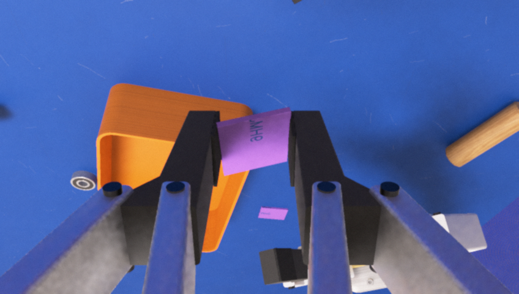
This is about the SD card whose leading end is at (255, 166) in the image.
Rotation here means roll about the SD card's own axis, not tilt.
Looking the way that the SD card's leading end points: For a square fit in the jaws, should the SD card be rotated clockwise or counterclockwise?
clockwise

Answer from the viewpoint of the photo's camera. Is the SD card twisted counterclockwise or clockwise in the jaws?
counterclockwise

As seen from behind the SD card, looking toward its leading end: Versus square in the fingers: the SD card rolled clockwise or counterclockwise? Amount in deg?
counterclockwise, 15 degrees

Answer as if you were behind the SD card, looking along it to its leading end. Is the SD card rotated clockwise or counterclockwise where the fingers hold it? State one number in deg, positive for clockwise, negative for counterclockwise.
-15
